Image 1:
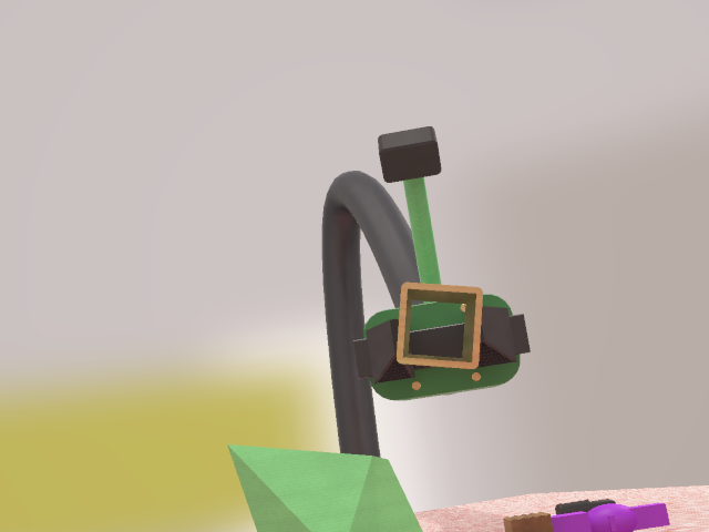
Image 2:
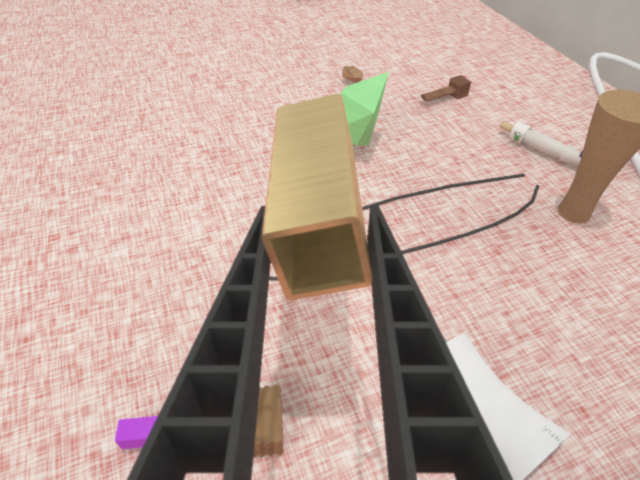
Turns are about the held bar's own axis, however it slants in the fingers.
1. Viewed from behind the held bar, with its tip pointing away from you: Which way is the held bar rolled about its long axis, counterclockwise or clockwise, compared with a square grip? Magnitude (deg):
Counterclockwise, 13°
